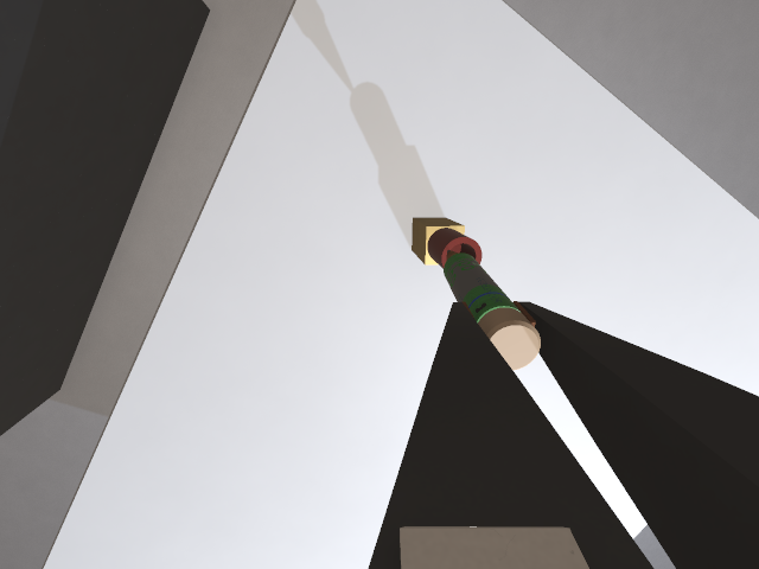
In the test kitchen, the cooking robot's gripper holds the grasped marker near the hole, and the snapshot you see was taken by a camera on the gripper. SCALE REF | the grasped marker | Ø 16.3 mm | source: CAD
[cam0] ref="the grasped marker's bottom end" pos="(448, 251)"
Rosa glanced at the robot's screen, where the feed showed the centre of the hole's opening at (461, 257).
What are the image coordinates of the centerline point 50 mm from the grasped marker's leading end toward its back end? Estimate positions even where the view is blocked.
(468, 280)

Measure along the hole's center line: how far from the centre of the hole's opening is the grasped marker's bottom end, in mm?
0 mm

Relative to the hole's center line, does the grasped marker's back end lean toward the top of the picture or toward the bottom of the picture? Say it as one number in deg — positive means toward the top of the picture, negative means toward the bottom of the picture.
-2

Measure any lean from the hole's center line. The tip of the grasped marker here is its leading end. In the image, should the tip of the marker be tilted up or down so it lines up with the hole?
down

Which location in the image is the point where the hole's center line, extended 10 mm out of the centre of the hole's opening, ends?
(468, 261)

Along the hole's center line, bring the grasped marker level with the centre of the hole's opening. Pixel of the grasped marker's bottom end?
(448, 251)

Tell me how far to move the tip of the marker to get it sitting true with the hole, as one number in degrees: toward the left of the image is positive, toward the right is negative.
7°

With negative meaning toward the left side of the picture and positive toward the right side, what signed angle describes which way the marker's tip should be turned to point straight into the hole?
-7°

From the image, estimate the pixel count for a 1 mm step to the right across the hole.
1.7

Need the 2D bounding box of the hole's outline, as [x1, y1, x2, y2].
[447, 243, 475, 271]

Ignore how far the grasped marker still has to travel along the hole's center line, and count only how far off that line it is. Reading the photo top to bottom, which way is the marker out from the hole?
Toward the top

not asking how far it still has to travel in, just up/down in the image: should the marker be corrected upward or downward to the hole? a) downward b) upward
a

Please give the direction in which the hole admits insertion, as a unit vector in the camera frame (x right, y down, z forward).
[-0.11, -0.30, 0.95]
